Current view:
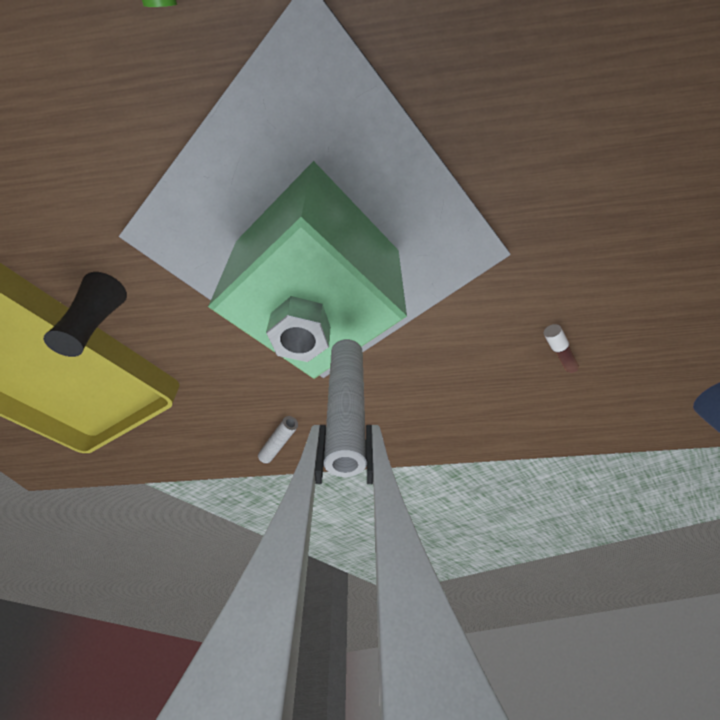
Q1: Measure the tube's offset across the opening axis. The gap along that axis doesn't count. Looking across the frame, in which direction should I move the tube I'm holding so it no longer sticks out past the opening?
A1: To the left.

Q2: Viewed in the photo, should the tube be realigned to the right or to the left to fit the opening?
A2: Left

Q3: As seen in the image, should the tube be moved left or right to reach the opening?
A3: Left

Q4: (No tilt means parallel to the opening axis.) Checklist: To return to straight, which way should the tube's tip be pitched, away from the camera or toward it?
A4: The tip should be pitched 5.8° toward the camera.

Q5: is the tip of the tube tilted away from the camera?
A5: yes
